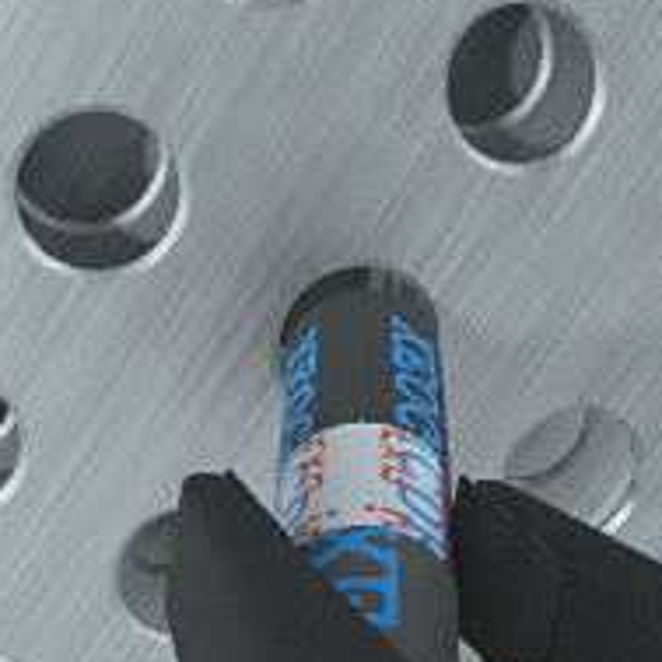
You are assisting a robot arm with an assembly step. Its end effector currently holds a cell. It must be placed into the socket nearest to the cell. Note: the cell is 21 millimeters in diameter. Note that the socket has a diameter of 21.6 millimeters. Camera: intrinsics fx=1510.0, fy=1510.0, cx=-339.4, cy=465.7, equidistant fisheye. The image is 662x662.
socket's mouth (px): (356, 344)
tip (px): (364, 358)
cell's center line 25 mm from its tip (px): (364, 468)
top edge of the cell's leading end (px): (378, 289)
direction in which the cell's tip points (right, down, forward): [0.37, -0.58, 0.73]
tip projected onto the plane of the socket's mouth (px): (357, 346)
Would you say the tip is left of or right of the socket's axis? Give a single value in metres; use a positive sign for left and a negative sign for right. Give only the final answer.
0.000
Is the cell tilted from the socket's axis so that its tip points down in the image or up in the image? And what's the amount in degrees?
10° up
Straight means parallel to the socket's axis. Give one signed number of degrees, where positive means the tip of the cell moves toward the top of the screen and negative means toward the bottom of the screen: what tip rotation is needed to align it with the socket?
-10
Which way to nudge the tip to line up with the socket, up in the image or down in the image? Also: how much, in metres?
0.000 m
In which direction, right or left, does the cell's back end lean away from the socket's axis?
left
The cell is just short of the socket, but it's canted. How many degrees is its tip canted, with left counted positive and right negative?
-12°
